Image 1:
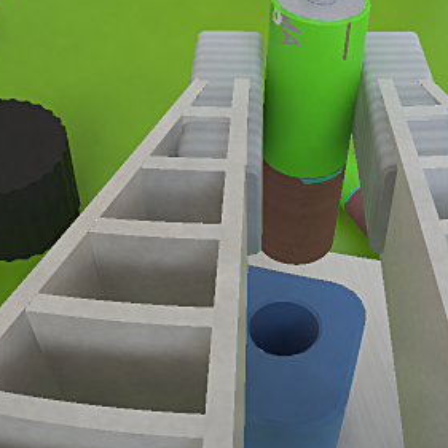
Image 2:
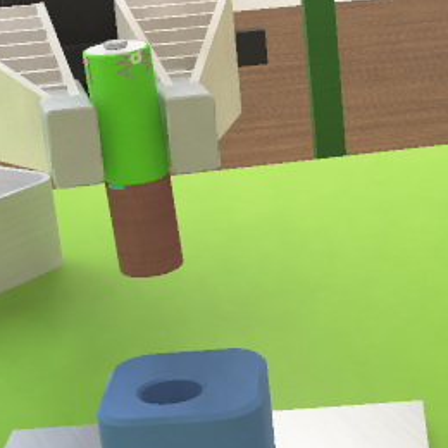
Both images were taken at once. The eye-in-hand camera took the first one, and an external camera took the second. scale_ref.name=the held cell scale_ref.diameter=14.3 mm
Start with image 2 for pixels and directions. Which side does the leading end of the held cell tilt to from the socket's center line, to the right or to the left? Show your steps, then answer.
Leading end at (151, 267)
50 mm back along its center line: (115, 47)
If it were straight, that would be at (123, 46)
The difference has a component of 7.4 px to the left
At about 4.77 px/mm, that's 7.4 / 4.77 = 1.6 mm
Its back end leans asin(1.6 / 50) = 2° that way, so its leading end points to the right
So: Right
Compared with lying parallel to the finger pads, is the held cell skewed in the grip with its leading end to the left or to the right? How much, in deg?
Right, 3°
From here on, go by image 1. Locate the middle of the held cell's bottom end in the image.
(294, 237)
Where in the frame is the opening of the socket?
(283, 326)
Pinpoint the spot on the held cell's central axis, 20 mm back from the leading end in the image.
(303, 157)
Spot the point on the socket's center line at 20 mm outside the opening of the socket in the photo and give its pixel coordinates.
(287, 270)
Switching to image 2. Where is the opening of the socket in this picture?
(171, 389)
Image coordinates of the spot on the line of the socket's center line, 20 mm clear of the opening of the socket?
(160, 309)
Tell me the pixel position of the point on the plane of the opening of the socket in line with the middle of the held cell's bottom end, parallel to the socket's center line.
(167, 389)
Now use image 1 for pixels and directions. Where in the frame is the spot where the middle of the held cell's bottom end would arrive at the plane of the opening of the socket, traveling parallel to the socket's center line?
(287, 327)
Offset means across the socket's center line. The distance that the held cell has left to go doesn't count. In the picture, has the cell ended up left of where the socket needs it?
No
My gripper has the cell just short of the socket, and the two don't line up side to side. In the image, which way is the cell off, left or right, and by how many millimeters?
Right, 0.7 mm
